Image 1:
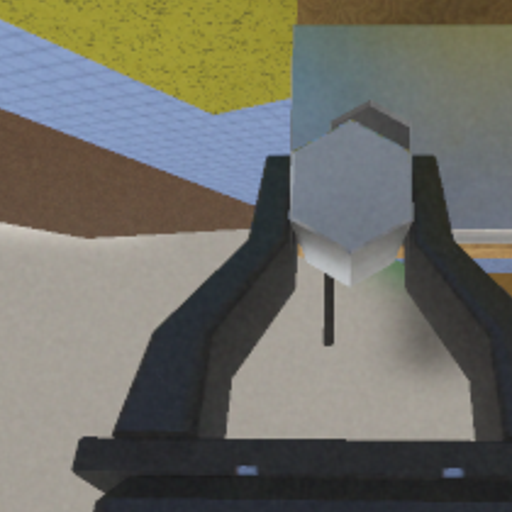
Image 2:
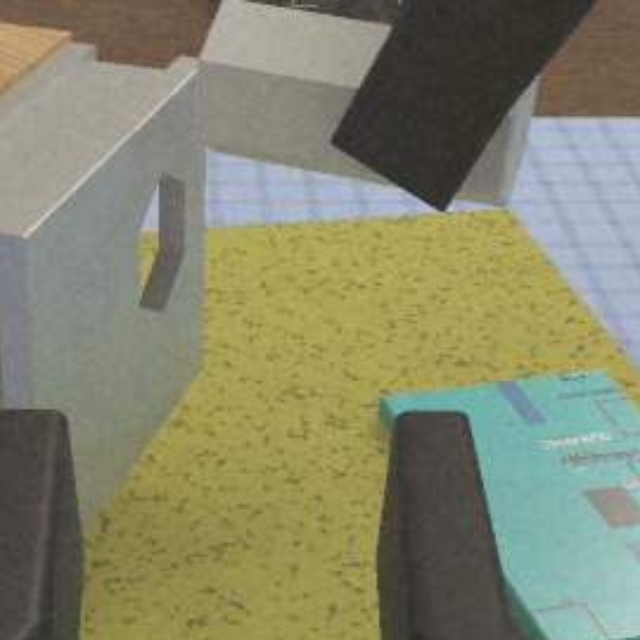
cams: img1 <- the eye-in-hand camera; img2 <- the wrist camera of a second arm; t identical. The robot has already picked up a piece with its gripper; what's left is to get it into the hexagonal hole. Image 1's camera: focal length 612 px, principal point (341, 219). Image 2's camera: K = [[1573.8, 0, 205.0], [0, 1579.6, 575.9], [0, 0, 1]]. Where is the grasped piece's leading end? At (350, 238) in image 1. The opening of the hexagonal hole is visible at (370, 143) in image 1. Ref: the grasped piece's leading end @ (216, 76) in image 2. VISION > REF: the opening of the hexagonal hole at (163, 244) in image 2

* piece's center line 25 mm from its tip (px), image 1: (350, 220)
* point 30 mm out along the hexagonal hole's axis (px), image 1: (374, 110)
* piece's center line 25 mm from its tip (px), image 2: (344, 100)
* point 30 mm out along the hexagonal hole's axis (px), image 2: (307, 267)
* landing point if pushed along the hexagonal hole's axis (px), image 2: (174, 71)
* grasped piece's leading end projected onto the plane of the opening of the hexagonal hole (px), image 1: (350, 242)
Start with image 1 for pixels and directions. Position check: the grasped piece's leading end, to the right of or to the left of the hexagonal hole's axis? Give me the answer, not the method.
left
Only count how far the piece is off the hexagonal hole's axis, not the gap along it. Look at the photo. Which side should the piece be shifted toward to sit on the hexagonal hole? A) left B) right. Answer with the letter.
B
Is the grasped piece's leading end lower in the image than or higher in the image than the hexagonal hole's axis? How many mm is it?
32.6 mm lower
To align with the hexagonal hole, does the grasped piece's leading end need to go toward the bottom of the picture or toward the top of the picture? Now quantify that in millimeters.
32.6 mm up
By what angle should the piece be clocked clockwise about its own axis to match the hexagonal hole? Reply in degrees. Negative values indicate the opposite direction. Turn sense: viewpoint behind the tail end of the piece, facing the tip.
0.0
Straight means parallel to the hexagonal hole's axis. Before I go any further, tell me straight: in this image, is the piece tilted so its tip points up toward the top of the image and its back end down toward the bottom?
No
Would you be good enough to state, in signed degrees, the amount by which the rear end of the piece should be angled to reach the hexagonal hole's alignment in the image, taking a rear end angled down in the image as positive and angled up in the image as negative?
+2.8°
